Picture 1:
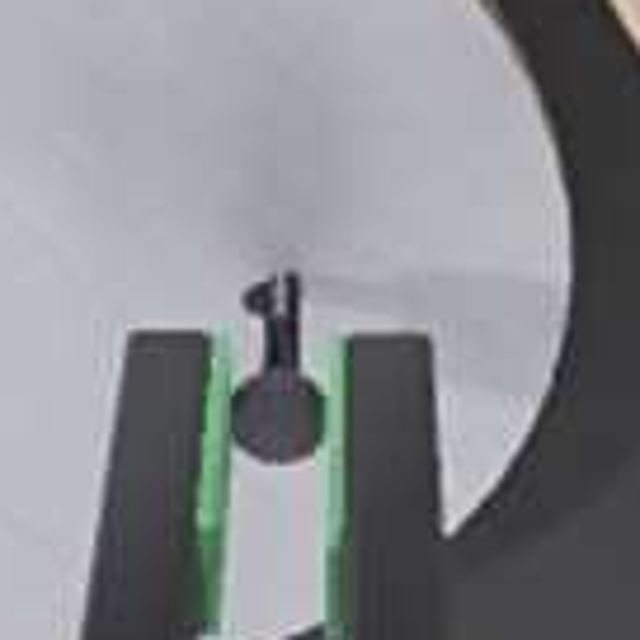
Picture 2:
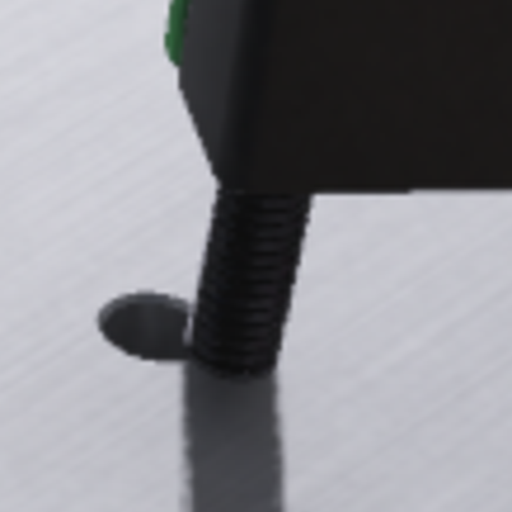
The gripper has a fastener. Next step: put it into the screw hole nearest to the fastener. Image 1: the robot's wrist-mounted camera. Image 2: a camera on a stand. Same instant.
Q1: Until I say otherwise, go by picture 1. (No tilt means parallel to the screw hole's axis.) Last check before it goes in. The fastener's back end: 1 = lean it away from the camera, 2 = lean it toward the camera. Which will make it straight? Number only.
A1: 1
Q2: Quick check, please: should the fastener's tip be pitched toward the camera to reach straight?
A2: Yes
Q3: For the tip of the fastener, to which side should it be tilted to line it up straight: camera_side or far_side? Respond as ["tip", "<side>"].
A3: ["tip", "camera_side"]
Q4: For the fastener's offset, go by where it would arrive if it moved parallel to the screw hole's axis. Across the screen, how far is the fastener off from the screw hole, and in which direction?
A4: 2.2 mm to the right
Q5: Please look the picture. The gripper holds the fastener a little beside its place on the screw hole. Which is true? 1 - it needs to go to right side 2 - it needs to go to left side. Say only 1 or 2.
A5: 2
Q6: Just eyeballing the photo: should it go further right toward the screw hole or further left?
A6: It should go further left.
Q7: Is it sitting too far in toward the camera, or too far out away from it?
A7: Too far in toward the camera
